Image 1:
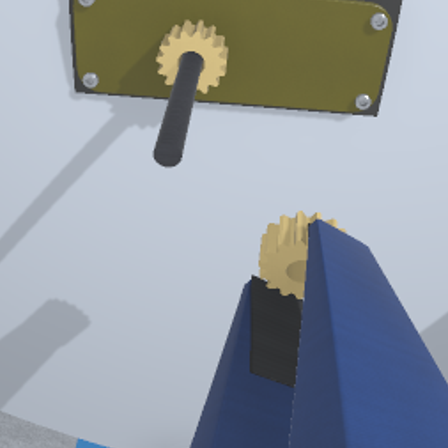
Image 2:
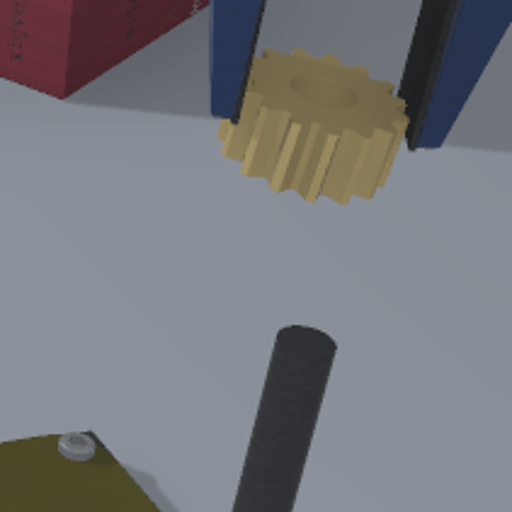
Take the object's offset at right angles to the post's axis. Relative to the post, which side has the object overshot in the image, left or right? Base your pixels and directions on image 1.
Right
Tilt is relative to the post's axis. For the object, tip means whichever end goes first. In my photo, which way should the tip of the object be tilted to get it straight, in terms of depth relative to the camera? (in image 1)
Away from the camera
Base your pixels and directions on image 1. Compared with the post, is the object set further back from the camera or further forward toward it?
Further back
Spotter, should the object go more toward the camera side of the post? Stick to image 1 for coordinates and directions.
Yes
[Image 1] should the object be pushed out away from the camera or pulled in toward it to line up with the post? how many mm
pulled in toward the camera, 24.7 mm
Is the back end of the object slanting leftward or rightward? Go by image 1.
It slants leftward.
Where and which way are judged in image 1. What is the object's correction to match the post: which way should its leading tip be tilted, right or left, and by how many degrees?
Left, 5 degrees
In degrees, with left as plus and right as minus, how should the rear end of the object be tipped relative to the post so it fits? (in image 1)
-5°
